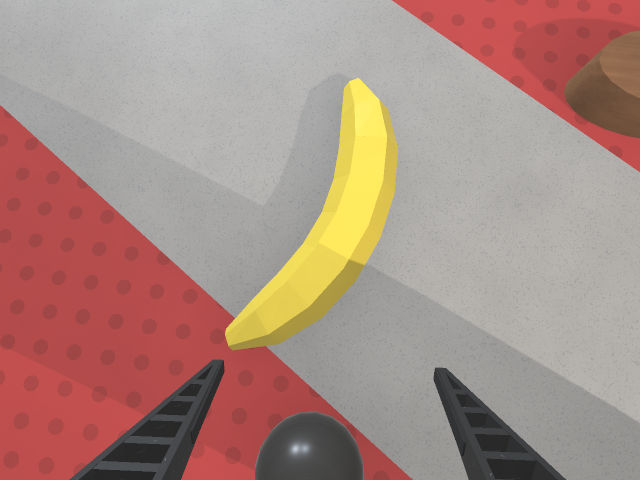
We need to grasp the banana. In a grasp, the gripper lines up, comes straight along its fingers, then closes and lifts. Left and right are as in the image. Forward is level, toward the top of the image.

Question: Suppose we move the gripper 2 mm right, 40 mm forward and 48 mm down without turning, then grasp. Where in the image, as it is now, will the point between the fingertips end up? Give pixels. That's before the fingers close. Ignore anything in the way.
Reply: (332, 266)

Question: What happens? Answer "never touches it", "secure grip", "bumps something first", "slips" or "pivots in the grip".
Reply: slips

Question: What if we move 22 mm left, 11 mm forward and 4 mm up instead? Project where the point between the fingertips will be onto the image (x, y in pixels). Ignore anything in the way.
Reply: (262, 338)

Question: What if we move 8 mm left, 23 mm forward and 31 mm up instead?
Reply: (298, 299)
